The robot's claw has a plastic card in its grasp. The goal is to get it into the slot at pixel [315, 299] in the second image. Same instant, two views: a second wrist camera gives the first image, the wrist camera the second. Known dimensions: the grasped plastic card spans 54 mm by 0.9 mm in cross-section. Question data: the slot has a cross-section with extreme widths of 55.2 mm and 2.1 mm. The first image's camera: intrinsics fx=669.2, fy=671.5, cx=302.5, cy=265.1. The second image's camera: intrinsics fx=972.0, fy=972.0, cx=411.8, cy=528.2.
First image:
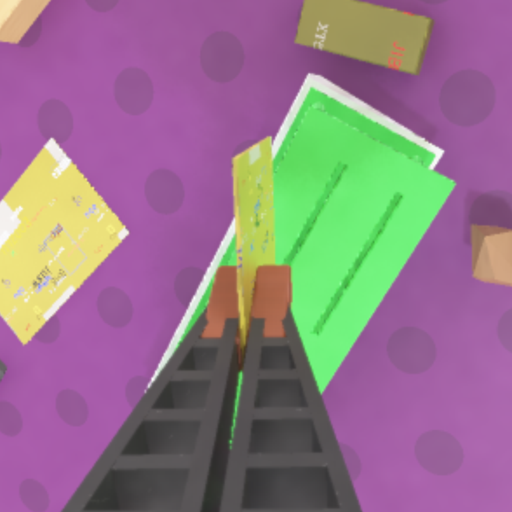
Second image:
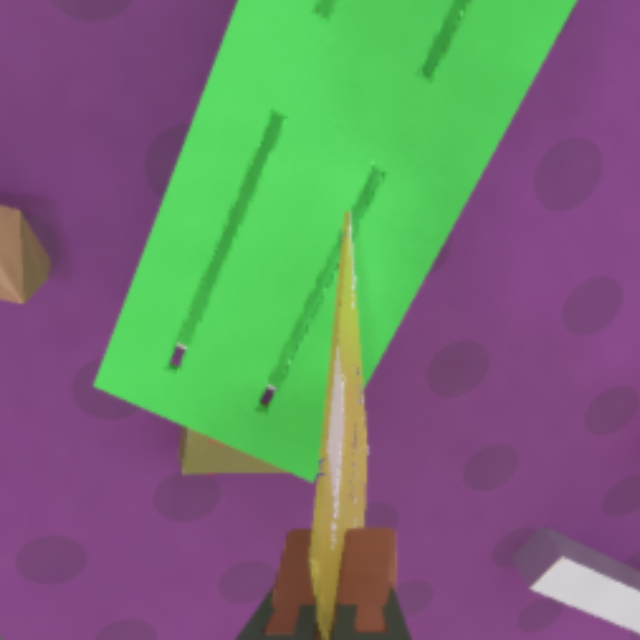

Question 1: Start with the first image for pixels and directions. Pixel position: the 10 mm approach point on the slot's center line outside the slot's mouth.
(299,252)

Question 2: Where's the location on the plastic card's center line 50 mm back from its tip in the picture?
(258,264)

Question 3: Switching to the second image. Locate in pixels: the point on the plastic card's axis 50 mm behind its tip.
(345,516)

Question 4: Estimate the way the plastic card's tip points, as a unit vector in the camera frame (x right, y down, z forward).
[0.00, -0.69, 0.72]

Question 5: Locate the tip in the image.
(357,341)

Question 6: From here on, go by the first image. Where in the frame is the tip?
(272,226)

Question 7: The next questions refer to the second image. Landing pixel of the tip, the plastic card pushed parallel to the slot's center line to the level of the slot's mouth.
(358,330)

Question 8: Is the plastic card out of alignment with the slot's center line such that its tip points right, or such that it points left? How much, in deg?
left, 2.6°

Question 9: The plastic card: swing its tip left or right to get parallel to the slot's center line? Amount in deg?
right, 2.6°

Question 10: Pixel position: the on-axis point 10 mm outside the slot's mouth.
(311,318)

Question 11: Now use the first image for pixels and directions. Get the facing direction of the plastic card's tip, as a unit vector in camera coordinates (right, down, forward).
[0.02, -0.23, 0.97]

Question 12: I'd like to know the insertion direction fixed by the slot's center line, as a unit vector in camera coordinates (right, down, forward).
[0.01, -0.40, 0.92]

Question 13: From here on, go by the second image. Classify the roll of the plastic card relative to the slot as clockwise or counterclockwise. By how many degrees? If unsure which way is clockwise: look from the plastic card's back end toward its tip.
counterclockwise, 29.2°

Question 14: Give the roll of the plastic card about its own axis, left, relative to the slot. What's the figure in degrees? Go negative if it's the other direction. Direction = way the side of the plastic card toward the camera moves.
29.2

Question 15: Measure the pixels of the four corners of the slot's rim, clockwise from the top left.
(372,169), (383,174), (266,411), (257,407)

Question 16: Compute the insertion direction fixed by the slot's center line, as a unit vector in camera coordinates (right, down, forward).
[0.01, -0.56, 0.83]

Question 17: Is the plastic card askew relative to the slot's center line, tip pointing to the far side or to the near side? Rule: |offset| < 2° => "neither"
near side

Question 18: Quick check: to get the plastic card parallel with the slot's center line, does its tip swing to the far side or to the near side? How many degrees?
far side, 9.7°

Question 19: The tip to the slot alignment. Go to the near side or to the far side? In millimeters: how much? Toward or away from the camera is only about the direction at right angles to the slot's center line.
near side, 5 mm

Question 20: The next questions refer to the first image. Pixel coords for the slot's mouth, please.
(300,240)

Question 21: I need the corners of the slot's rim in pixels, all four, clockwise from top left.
(339,164), (345,167), (264,310), (258,307)

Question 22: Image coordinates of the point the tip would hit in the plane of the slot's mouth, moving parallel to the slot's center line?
(273,221)

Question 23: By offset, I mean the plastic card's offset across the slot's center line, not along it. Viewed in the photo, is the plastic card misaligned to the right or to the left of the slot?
Left

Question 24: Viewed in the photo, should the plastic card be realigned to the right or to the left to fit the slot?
Right
